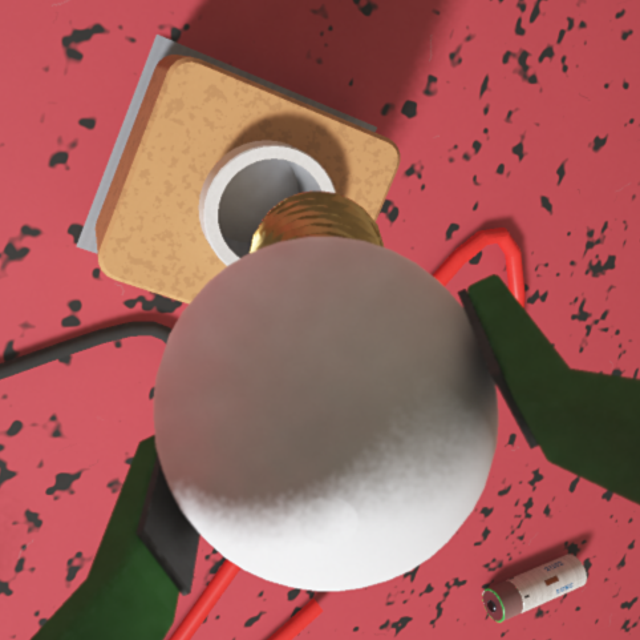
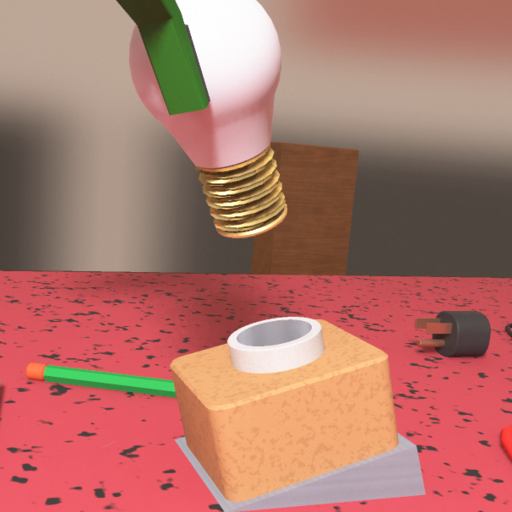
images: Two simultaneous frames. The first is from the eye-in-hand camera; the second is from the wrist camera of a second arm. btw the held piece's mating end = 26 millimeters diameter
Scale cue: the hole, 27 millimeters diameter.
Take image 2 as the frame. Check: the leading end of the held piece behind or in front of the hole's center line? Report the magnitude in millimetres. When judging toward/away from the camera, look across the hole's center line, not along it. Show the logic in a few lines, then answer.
Image 2: leading end at x=252, y=220, hole at x=274, y=332
Image 1: leading end at x=317, y=250, hole at x=272, y=213
Let g be the gap along the axis, d the offset away from image 2's camera, and s the offset to the right in image 2
s ≈ -1.0 mm
In image 2 it looks 38.6 mm out along the axis: 0.95 g + 0.31 d = 38.6
In image 1 it looks -0.5 mm across the axis (down is positive): -1.0 d - 0.03 s = -0.5
Solving: g = 40.5 mm, d = 0.5 mm
=> 0.5 mm behind

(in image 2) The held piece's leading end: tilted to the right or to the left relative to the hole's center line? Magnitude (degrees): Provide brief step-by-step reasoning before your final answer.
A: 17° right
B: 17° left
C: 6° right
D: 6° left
Leading end at x=252, y=220
50 mm back along its center line: x=210, y=76
If it were straight, that would be at x=225, y=66
The difference has a component of 16.5 px to the left
At about 3.22 px/mm, that's 16.5 / 3.22 = 5.1 mm
Its tail end leans asin(5.1 / 50) = 6° that way, so its leading end points to the right
=> C

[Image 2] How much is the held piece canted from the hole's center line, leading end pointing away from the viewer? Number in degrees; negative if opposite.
16

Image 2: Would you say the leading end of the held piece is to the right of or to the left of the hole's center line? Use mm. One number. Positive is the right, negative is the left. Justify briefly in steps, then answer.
Leading end at x=252, y=220, hole at x=274, y=332
Gap along the axis ≈ 40.5 mm
Pushed straight in, it lands at x=271, y=332
Its miss has a component of 2.8 px to the left
Scale that way ≈ 2.83 px/mm
Offset = 2.8 / 2.83 = 1.0 mm
=> -1.0
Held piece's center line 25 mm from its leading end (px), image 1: x=319, y=306
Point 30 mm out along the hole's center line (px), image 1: x=304, y=242
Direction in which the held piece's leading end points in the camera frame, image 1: [0.03, -0.35, 0.94]
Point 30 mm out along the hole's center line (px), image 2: x=260, y=250
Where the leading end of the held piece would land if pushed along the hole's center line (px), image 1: x=270, y=209
